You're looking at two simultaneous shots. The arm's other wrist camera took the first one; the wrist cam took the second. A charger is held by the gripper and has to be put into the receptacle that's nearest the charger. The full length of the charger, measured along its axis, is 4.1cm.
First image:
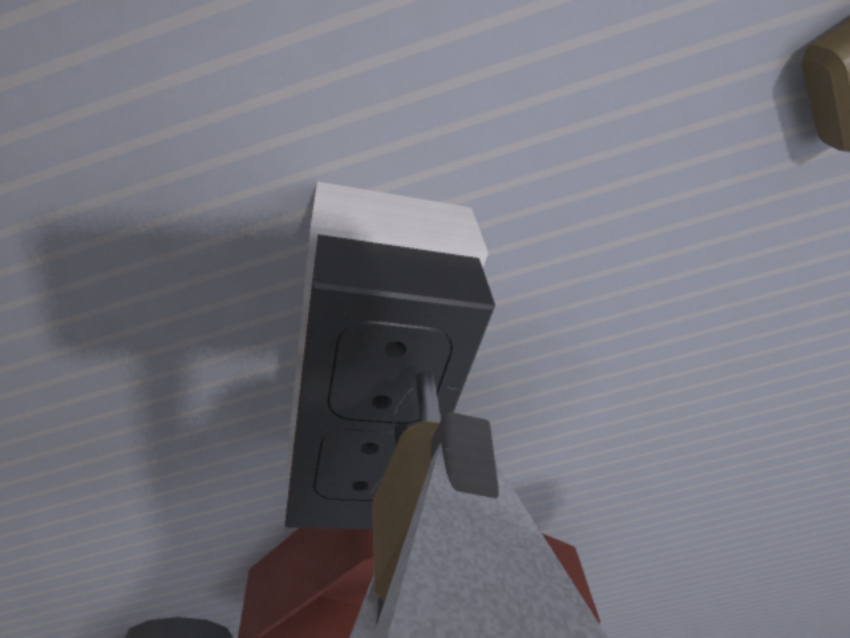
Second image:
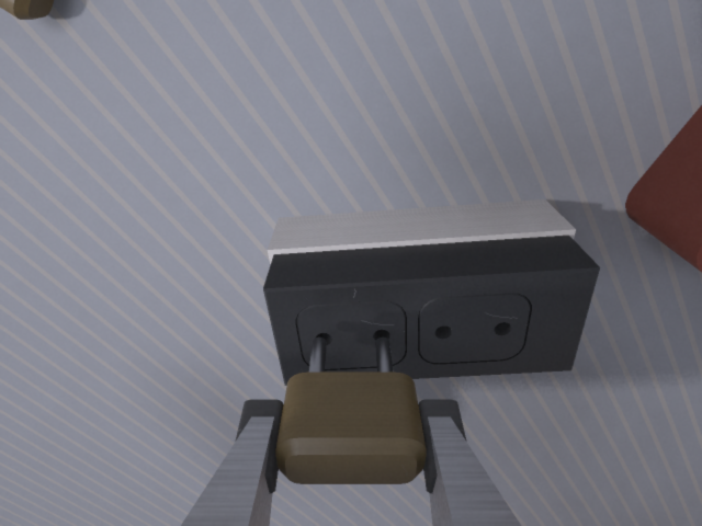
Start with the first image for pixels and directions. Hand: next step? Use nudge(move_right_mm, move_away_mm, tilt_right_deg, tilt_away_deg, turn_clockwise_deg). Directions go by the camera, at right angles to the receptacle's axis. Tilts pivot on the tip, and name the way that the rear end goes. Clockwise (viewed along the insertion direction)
nudge(-5.6, -1.4, 0, 0, -4)
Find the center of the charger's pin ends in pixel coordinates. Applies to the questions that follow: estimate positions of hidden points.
(412, 403)
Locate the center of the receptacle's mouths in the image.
(388, 377)
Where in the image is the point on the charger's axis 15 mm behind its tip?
(418, 454)
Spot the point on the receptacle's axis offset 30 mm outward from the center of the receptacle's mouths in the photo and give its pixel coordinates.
(394, 479)
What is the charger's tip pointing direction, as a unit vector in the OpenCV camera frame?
[-0.10, -0.63, 0.77]
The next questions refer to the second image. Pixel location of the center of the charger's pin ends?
(351, 341)
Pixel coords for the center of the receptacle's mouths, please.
(352, 337)
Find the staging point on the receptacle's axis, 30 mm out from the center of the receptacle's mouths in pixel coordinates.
(353, 413)
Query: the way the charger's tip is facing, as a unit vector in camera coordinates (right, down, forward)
[0.00, -0.52, 0.85]
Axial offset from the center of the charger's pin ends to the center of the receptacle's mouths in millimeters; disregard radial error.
8.2 mm
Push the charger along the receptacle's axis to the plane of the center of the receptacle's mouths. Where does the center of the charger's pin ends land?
(351, 324)
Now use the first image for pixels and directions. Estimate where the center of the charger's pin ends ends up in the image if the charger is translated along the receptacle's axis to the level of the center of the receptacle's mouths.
(410, 378)
